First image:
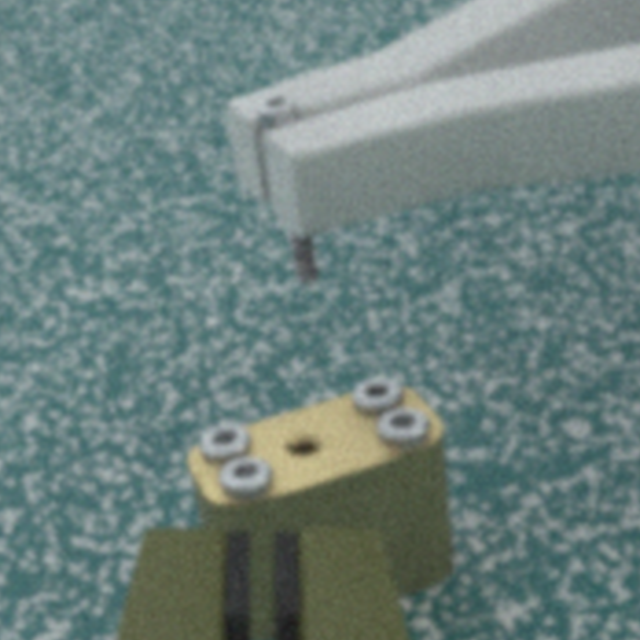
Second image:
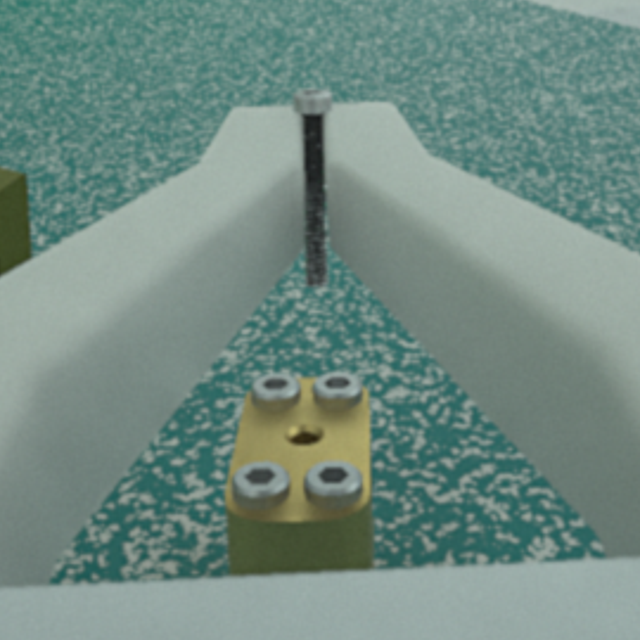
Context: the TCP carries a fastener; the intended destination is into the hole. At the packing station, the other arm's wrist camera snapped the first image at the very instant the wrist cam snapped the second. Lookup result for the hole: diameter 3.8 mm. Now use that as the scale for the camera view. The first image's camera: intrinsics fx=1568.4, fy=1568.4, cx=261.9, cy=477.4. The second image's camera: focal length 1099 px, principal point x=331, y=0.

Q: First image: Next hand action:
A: Tilt the fastener's top 3° right, pivoting on its lower end. Shift the fastener 4 mm left and 4 mm towards the camera. Then slide it straight in.
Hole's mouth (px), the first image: x=303, y=445
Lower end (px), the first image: x=308, y=279
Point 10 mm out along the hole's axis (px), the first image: x=294, y=381
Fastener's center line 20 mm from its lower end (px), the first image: x=280, y=131
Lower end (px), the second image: x=316, y=284
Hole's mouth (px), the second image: x=304, y=435
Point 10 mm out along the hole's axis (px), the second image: x=301, y=361
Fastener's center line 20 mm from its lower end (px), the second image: x=312, y=122
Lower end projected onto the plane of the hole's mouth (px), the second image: x=322, y=454
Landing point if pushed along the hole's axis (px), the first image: x=328, y=426
